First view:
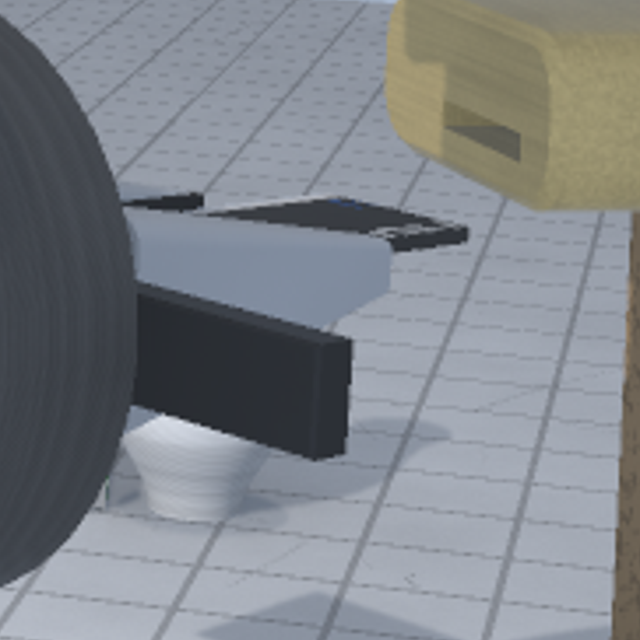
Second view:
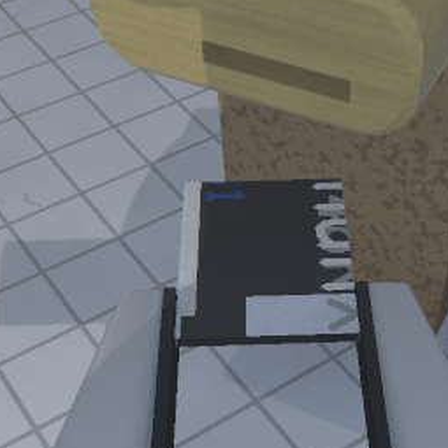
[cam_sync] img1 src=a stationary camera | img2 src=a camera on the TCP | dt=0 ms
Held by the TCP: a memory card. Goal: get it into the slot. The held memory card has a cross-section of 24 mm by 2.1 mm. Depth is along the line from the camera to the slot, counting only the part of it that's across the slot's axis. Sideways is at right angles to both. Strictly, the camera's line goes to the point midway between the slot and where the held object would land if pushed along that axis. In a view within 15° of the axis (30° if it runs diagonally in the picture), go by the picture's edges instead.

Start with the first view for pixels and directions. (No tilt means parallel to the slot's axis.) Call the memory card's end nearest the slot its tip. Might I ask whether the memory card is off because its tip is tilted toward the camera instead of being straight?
No
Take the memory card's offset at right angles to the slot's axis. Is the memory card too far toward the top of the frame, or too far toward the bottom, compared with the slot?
Too far toward the bottom
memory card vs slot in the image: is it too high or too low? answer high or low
low
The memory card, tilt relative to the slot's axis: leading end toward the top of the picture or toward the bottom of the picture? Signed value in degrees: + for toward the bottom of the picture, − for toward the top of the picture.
-4
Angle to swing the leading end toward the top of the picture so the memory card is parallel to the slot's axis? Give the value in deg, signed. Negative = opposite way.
-4
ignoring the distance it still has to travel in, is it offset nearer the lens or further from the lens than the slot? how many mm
nearer the lens, 2 mm
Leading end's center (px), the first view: [396, 217]
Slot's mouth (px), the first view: [480, 129]
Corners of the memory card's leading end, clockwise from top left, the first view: [326, 193], [470, 226], [469, 242], [325, 208]
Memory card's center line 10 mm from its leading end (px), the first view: [347, 223]
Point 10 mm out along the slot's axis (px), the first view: [410, 130]
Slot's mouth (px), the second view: [274, 71]
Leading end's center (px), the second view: [262, 185]
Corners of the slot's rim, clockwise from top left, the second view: [201, 39], [350, 81], [349, 103], [203, 61]
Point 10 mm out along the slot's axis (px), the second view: [243, 105]
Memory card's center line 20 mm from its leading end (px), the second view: [265, 275]
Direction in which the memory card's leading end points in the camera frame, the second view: [-0.05, -0.78, 0.63]
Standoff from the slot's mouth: 13 mm
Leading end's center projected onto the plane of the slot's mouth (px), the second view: [300, 137]
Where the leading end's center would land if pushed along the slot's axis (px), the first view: [490, 216]
